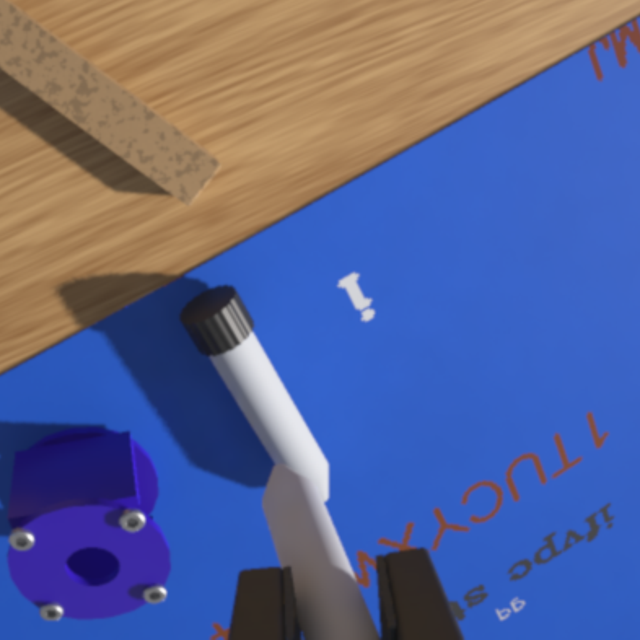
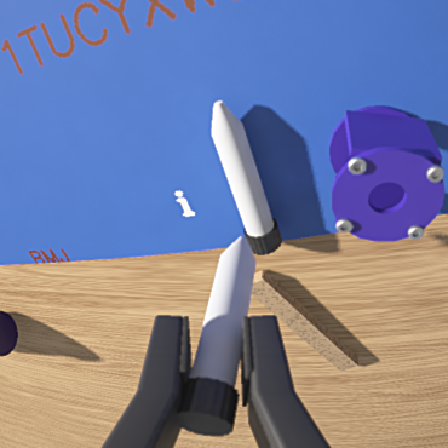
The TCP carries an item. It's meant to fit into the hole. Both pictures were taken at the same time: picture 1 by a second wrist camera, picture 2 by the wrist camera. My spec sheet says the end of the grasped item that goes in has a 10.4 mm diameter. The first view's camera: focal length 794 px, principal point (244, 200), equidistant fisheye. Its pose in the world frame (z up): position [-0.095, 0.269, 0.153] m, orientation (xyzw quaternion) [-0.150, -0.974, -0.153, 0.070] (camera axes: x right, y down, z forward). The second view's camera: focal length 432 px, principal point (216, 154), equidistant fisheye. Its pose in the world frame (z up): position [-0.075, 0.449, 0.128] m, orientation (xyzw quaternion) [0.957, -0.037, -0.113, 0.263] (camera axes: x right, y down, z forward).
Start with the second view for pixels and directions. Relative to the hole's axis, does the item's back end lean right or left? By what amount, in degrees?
right, 1°
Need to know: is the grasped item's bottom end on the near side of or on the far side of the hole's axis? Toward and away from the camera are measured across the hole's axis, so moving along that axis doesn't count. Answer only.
far side
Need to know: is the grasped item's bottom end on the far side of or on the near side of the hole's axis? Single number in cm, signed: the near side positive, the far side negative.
-1.35
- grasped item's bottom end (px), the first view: (279, 469)
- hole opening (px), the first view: (92, 567)
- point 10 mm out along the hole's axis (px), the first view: (94, 600)
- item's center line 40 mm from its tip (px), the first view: (334, 619)
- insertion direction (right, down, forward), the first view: [-0.18, -0.28, 0.94]
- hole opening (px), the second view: (387, 198)
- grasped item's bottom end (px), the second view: (242, 239)
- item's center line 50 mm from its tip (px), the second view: (211, 386)
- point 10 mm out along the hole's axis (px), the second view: (391, 220)
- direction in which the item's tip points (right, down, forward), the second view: [0.18, -0.51, 0.84]
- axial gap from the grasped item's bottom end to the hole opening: 0.37 cm
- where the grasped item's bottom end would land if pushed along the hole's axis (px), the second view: (244, 231)
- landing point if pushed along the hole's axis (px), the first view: (275, 458)
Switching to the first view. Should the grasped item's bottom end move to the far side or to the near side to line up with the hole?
far side
